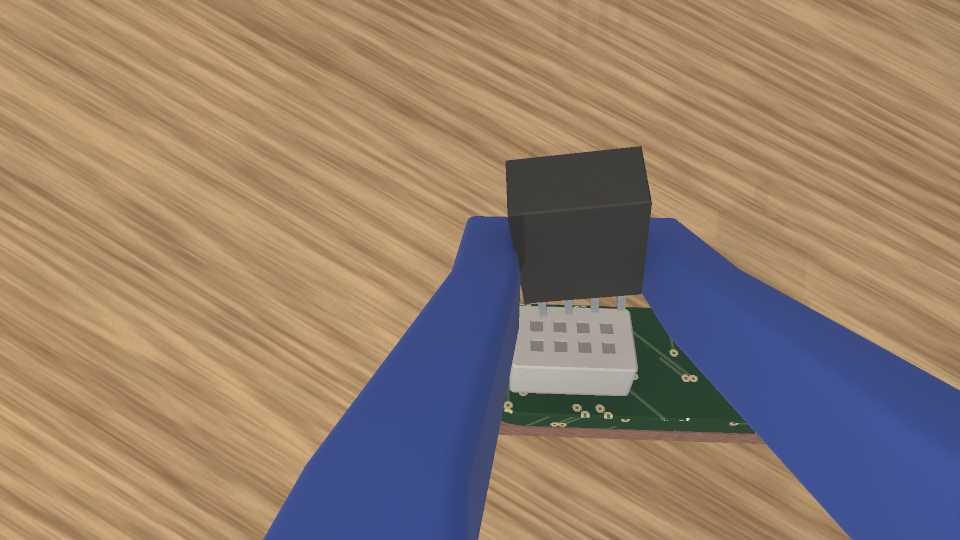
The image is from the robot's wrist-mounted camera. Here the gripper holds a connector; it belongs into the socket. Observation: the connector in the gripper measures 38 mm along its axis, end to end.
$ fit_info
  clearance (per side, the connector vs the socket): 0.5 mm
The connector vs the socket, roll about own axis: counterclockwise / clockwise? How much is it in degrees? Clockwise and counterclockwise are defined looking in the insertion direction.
2° counterclockwise
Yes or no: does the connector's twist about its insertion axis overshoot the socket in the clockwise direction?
No
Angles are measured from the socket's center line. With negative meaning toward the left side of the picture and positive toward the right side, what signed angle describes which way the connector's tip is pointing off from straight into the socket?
+7°
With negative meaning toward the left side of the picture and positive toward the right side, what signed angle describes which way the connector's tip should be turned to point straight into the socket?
-7°
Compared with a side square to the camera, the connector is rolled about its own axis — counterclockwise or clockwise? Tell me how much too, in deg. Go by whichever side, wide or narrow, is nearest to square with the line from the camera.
3° counterclockwise
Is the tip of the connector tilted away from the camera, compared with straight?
Yes
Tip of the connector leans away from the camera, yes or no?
Yes
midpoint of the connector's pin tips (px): (580, 298)
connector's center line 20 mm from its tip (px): (578, 243)
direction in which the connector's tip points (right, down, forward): [0.15, 0.52, 0.84]
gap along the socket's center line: 12.8 mm
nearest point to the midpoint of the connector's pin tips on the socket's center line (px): (580, 300)
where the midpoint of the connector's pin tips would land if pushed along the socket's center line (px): (573, 335)
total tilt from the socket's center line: 12°
